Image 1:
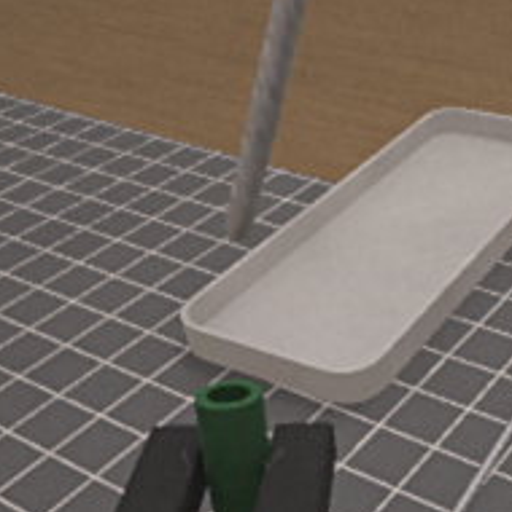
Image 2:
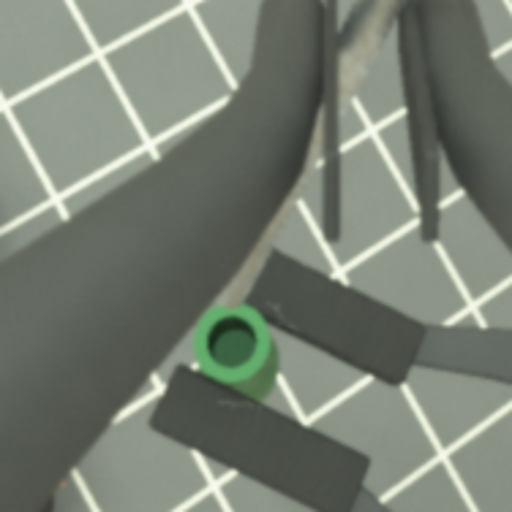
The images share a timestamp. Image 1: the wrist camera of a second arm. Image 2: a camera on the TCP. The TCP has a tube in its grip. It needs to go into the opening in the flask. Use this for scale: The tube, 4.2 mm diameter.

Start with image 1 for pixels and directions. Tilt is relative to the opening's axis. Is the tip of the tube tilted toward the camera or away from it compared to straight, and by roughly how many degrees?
Away from the camera, 9°

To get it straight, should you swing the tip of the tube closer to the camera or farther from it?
closer

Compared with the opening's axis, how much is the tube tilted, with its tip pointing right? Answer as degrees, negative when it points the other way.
-18

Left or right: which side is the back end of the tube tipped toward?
Right

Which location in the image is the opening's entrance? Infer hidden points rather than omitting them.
(228, 393)

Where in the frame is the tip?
(236, 233)

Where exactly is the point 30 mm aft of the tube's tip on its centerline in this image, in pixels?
(284, 25)

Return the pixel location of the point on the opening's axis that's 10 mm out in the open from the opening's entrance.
(219, 335)

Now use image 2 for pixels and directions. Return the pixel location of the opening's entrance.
(231, 341)

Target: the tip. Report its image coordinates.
(230, 292)

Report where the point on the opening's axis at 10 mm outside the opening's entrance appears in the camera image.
(230, 337)

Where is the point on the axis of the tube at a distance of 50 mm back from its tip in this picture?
(327, 103)

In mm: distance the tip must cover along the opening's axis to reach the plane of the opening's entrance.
25 mm

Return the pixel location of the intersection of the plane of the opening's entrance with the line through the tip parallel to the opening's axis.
(234, 309)

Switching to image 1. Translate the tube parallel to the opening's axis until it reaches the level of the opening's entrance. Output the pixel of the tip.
(256, 388)

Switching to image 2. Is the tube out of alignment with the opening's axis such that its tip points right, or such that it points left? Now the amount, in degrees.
Left, 12 degrees

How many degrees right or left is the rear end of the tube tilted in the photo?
12° right.
